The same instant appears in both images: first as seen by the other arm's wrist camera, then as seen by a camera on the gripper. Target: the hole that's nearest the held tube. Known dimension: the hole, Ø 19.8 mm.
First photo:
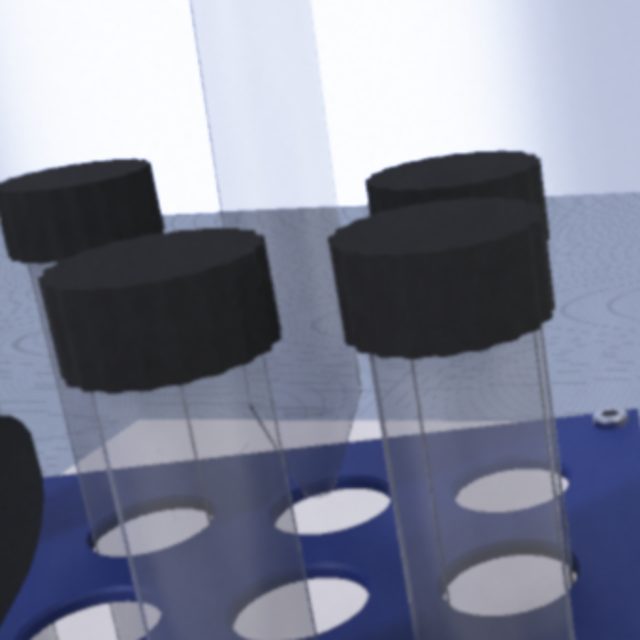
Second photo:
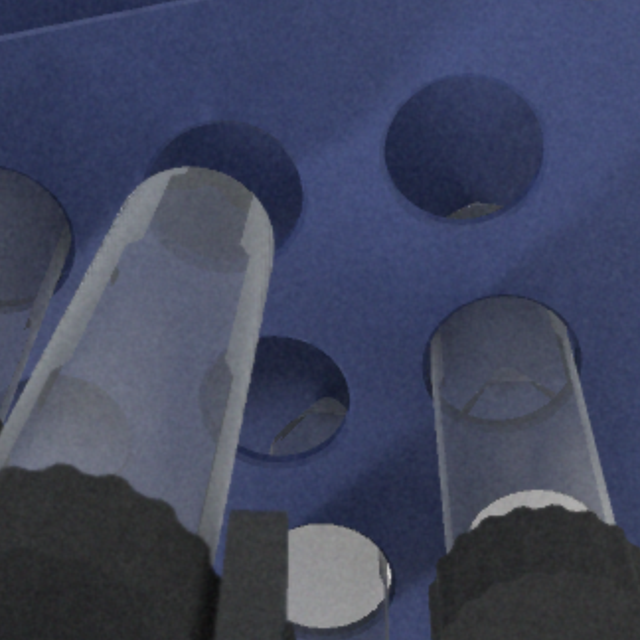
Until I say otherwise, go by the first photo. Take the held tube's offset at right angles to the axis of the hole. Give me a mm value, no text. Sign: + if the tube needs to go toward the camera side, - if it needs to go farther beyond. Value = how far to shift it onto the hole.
0.9
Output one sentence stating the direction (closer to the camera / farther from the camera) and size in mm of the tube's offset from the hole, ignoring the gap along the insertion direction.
The tube is 0.9 mm farther from the camera.
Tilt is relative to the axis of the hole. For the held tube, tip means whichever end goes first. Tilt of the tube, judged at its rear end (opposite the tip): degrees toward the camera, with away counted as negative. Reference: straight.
-7°
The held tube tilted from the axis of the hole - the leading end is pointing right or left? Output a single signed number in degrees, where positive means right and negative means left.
-2
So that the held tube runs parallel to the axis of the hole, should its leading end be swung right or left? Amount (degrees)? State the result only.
right, 2°
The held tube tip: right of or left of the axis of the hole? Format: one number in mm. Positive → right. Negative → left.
-1.7
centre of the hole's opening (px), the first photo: (331, 503)
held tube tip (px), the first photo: (319, 493)
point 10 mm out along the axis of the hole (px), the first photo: (322, 449)
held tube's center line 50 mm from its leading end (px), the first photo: (278, 200)
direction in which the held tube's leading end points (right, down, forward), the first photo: [0.10, 0.98, 0.16]
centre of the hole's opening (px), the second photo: (224, 198)
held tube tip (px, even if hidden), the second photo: (208, 203)
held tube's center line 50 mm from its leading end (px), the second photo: (155, 352)
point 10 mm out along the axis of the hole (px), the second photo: (218, 231)
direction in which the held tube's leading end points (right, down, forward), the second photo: [0.05, -0.34, 0.94]
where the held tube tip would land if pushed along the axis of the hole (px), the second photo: (209, 197)
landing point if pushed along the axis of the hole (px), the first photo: (321, 503)
